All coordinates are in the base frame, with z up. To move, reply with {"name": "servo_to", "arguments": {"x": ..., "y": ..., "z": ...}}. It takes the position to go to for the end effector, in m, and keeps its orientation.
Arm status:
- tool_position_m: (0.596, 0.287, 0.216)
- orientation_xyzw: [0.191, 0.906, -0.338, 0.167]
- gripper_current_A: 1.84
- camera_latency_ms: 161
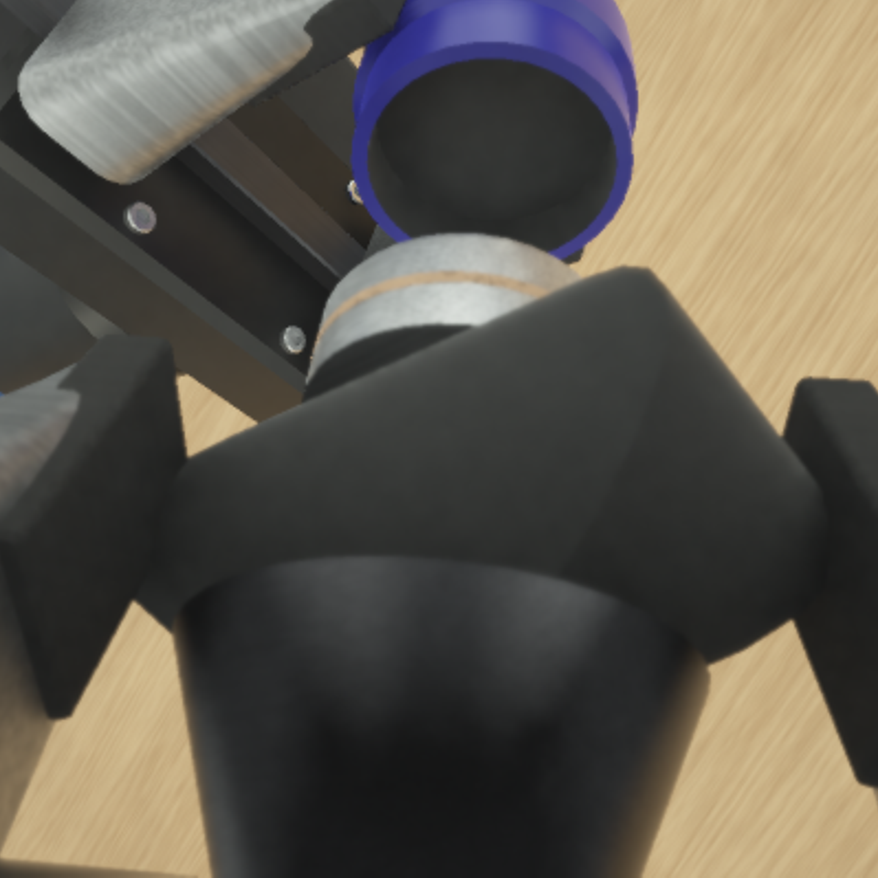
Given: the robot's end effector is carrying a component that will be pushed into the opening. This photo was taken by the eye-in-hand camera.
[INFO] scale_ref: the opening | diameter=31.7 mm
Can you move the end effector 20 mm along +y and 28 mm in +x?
{"name": "servo_to", "arguments": {"x": 0.624, "y": 0.307, "z": 0.216}}

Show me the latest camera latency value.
161 ms
